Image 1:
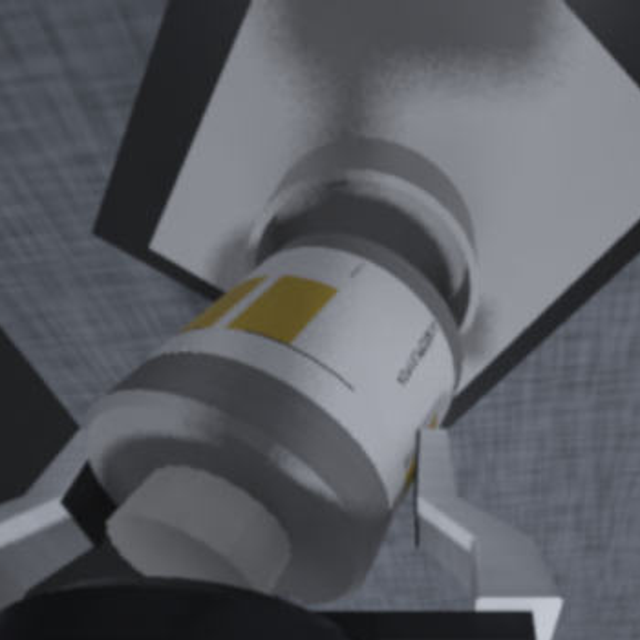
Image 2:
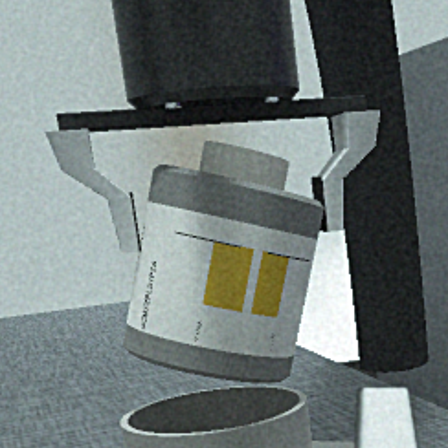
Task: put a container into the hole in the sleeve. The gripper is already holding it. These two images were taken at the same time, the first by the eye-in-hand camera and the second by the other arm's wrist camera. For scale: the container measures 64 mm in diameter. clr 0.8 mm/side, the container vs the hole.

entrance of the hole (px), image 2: [215, 408]
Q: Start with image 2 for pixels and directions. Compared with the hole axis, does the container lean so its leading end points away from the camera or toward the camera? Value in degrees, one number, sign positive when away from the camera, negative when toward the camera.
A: -2
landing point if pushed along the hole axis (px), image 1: [365, 308]
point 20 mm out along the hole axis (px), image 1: [357, 327]
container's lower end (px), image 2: [207, 363]
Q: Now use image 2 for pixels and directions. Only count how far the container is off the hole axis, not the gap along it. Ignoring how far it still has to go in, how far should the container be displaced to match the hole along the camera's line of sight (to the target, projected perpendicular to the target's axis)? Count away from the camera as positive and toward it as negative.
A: -5.7 mm
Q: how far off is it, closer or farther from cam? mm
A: farther, 5.7 mm
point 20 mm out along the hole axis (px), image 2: [207, 357]
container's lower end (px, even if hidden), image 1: [360, 338]
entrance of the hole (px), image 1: [364, 291]
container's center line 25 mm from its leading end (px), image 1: [321, 389]
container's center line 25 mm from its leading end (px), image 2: [219, 300]
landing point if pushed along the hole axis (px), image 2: [213, 404]
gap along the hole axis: 16.6 mm
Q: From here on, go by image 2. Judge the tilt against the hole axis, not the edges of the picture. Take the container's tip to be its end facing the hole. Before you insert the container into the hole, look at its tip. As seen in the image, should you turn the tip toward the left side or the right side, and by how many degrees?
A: The right side, 18 degrees
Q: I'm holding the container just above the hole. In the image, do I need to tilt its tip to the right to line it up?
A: Yes
